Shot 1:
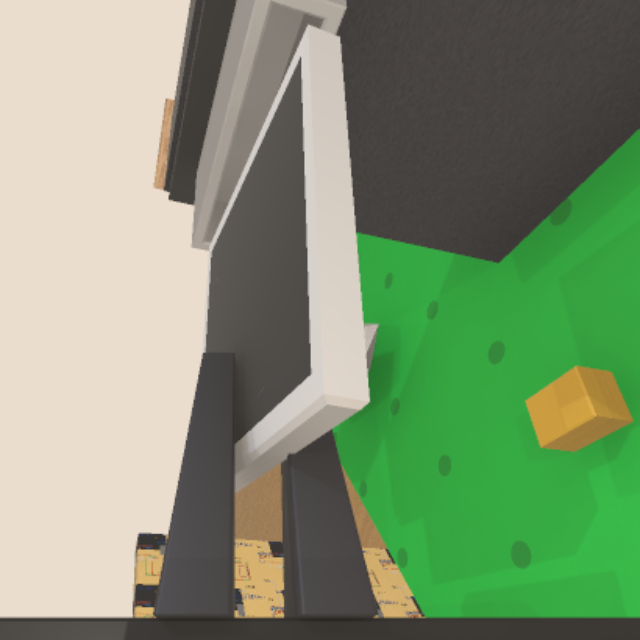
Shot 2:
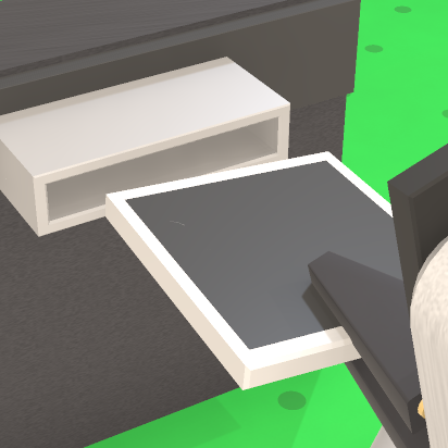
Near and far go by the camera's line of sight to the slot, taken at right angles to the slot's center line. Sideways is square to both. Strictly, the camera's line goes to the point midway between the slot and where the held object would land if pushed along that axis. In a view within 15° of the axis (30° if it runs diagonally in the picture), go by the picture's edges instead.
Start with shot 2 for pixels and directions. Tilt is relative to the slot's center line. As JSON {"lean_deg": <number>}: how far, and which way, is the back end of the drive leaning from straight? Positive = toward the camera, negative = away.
{"lean_deg": 2}
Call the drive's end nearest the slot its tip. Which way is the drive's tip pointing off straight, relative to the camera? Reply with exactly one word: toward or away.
away
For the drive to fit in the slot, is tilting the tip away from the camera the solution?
No
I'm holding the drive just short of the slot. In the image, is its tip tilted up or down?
Up
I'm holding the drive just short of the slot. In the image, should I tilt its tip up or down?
Down
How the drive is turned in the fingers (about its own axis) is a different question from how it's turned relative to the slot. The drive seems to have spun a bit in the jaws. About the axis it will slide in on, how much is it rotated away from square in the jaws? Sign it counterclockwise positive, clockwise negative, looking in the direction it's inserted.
-19°
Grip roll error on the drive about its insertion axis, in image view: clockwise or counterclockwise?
clockwise
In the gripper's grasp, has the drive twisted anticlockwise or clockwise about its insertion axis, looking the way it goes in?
Clockwise
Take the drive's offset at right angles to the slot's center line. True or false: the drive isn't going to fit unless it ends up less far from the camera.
True
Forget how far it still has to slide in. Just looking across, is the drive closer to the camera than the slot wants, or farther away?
farther away
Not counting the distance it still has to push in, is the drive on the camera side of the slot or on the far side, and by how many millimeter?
On the far side, 4.9 mm.
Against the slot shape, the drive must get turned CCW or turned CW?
CCW
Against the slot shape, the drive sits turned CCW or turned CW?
CW
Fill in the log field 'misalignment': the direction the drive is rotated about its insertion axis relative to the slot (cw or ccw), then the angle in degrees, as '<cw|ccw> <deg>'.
cw 4
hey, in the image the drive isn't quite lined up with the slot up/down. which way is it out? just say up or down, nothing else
up
